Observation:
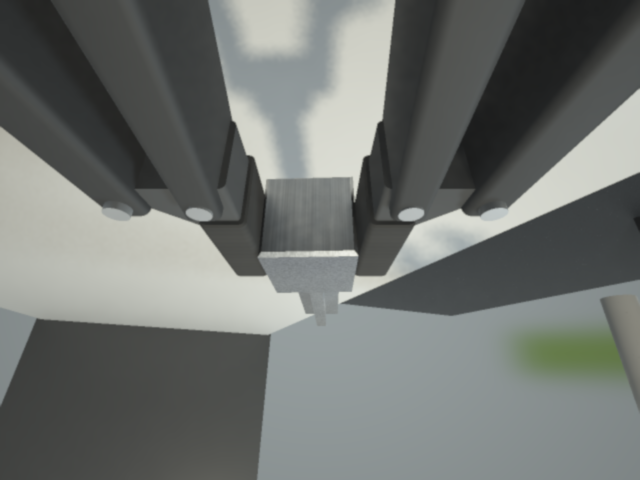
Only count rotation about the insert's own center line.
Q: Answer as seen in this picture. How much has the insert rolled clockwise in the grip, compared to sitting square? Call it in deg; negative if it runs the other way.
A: 0
